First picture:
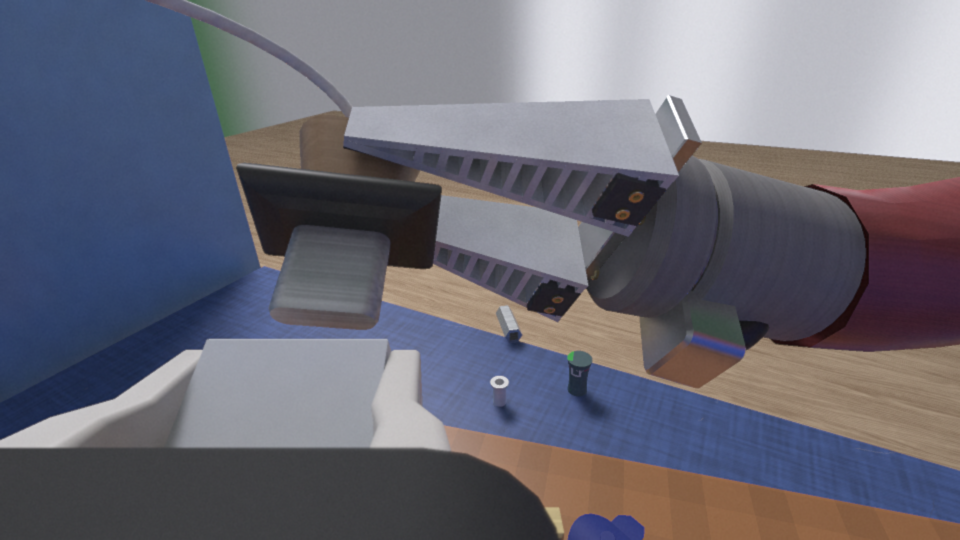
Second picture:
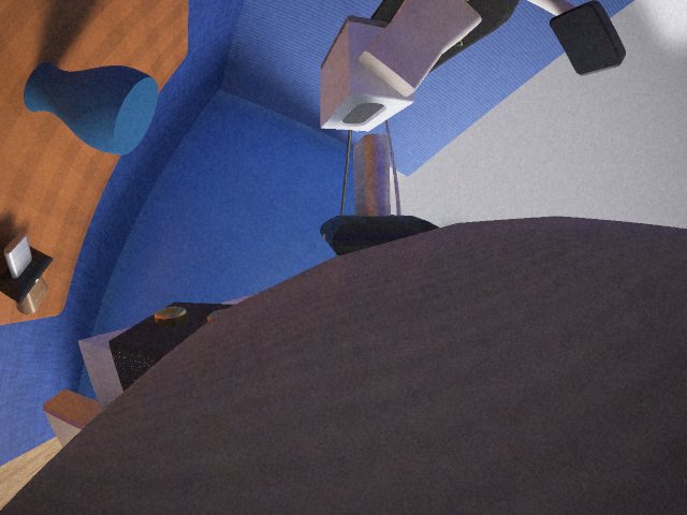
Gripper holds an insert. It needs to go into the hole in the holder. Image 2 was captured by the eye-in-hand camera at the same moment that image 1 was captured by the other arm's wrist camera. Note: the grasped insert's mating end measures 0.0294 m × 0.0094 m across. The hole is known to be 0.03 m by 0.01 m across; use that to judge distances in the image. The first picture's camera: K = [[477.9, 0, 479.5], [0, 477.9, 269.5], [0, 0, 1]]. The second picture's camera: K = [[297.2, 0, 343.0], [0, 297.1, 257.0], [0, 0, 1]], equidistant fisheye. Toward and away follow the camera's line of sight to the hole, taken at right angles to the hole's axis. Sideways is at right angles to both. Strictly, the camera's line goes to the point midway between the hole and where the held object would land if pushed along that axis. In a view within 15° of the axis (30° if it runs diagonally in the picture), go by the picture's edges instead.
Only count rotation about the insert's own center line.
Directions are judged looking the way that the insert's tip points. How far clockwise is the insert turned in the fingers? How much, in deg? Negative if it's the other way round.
+8
